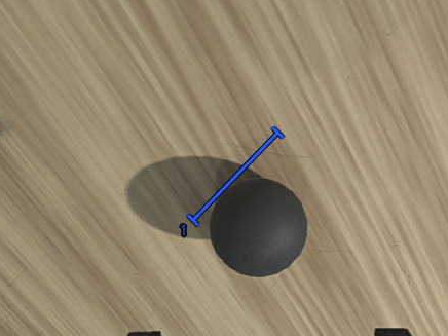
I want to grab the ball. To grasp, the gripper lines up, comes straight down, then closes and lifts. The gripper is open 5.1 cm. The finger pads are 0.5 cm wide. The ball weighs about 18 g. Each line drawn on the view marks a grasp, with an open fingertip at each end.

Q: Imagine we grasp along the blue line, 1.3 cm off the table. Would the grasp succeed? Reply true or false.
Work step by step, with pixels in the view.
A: Open fingertips: [193, 220] and [277, 132]
Way in: clear.
The fingers overlap it by 1.5 cm from their tips.
They only catch its edge, so the first finger pushes it aside.
Answer: false
